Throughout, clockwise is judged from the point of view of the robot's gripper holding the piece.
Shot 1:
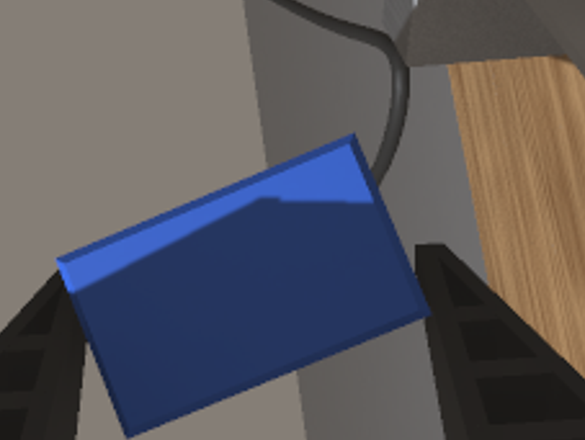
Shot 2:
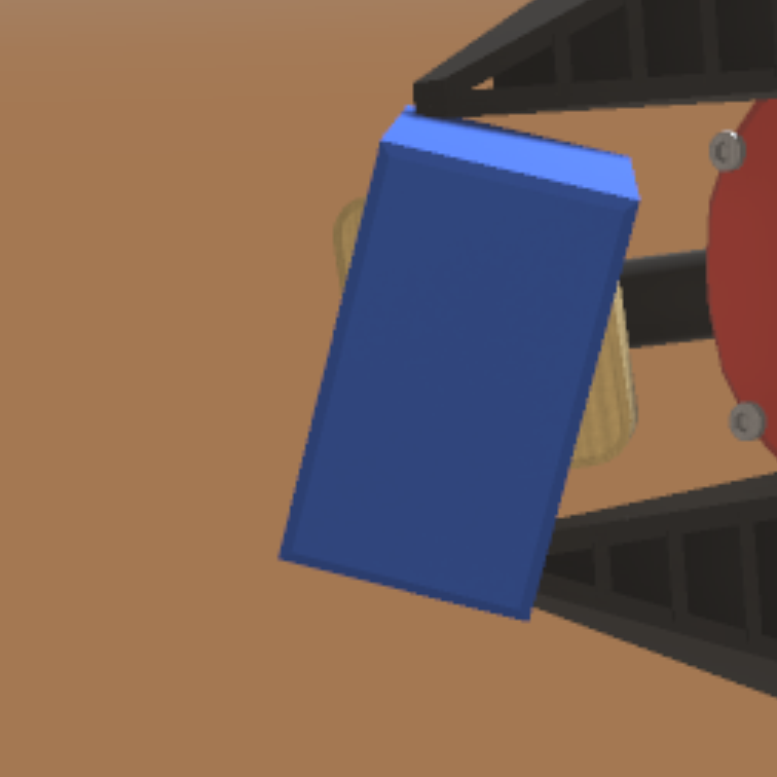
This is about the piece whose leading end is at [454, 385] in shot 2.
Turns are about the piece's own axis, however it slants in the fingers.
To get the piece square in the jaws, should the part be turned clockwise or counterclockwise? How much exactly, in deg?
Clockwise, 19°
